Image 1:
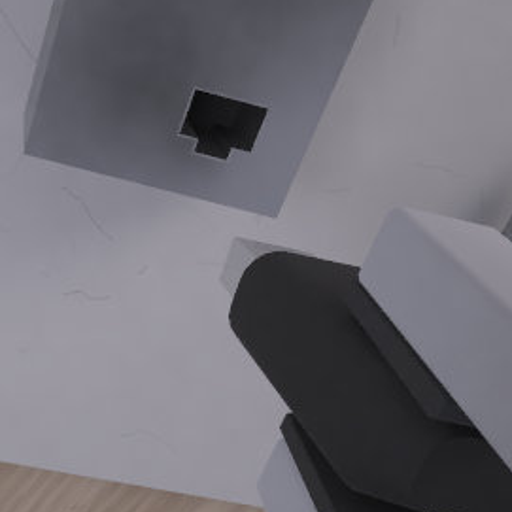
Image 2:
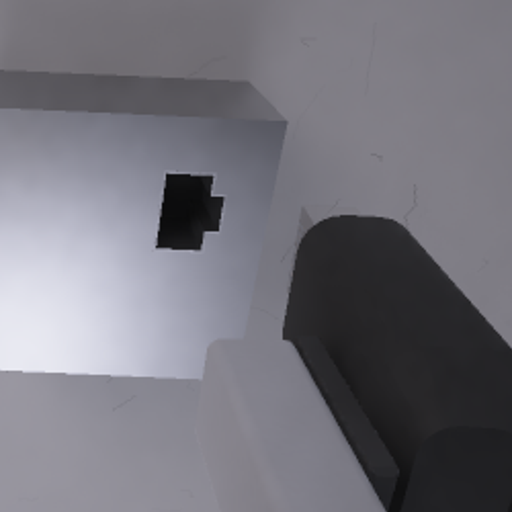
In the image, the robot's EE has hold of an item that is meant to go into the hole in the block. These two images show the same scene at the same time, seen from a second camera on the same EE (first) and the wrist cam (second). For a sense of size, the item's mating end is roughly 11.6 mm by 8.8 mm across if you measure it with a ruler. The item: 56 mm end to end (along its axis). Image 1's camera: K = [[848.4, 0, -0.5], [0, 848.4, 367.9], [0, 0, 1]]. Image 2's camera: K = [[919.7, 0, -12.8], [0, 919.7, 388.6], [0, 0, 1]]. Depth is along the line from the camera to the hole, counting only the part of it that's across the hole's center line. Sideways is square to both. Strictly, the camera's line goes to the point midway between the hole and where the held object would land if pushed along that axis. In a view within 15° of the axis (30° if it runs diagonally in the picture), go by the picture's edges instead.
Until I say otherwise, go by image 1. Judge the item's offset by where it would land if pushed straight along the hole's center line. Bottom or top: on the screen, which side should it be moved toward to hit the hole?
top

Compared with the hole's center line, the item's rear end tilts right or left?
right

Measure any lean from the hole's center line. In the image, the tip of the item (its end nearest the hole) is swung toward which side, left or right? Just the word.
left

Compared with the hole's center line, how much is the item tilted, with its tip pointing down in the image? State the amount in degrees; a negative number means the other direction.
5

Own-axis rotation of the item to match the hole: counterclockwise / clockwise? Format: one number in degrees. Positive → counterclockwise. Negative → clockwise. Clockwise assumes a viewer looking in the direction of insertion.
-1
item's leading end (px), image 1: (264, 266)
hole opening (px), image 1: (223, 121)
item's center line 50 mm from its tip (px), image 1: (446, 448)
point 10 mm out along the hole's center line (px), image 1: (236, 138)
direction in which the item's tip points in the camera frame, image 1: [-0.04, -0.43, 0.90]
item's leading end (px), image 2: (320, 249)
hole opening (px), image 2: (184, 212)
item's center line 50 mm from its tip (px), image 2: (437, 453)
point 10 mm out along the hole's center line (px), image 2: (194, 236)
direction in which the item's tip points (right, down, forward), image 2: [0.13, -0.46, 0.88]
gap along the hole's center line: 27 mm
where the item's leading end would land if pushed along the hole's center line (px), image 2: (270, 183)
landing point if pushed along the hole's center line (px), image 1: (225, 201)
